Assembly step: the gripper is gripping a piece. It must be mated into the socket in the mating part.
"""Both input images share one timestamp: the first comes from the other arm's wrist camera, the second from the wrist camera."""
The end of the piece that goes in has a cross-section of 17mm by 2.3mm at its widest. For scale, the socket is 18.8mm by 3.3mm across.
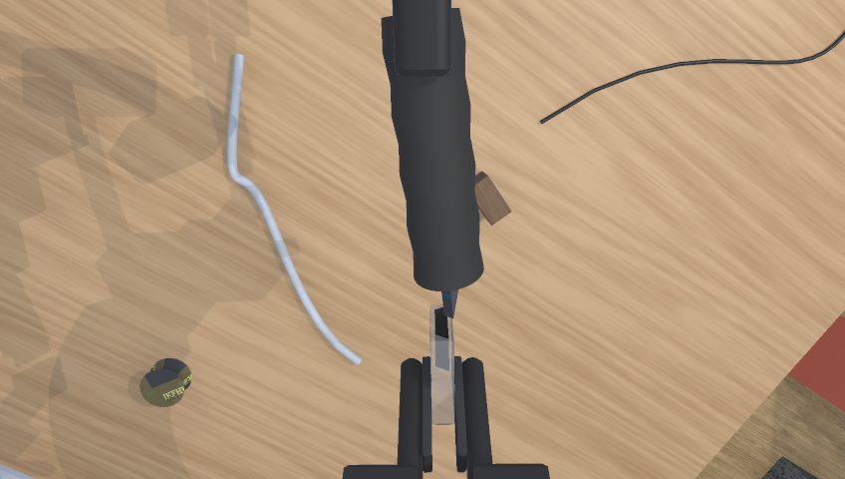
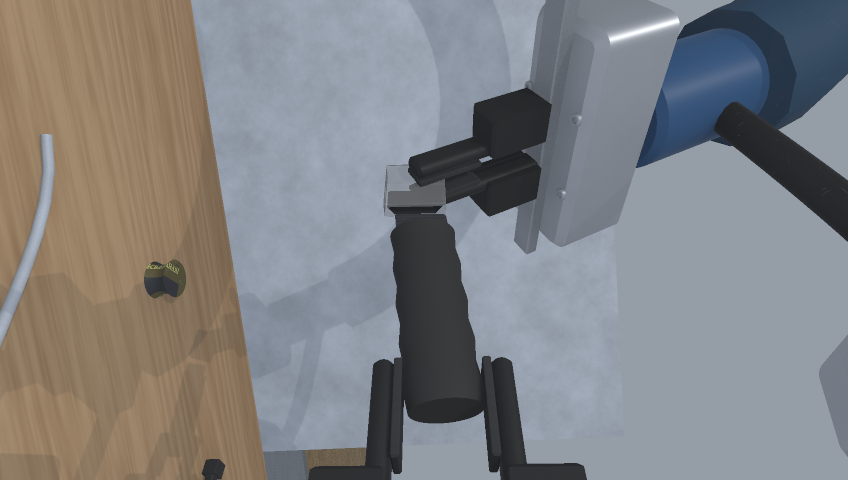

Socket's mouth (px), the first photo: [441, 321]
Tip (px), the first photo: [452, 301]
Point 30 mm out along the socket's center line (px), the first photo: [439, 206]
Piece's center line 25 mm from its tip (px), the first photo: [441, 206]
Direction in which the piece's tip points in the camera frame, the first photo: [0.12, 0.92, 0.38]
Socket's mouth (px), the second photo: [414, 210]
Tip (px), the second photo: [420, 216]
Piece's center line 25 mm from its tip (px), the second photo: [428, 277]
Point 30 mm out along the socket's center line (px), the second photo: [413, 276]
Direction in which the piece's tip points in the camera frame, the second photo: [-0.10, -0.75, 0.65]
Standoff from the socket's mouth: 6.3 mm
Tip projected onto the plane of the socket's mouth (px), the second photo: [420, 204]
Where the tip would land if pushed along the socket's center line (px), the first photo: [452, 324]
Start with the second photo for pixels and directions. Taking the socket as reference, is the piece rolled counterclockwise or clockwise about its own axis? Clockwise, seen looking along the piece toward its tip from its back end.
Clockwise
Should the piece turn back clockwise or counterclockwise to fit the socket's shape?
counterclockwise
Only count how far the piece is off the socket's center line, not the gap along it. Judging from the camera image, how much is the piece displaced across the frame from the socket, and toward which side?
1.8 mm toward the right
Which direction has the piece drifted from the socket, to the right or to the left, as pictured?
It has drifted to the right.
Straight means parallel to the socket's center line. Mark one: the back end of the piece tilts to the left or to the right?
right
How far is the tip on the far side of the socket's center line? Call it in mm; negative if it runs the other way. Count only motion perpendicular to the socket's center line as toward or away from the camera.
-2.8
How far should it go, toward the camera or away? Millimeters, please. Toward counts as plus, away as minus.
-2.8 mm
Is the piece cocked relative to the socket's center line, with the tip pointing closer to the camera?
Yes
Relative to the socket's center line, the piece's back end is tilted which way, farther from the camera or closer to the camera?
Farther
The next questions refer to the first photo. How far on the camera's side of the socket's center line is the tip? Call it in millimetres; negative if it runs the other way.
1.8
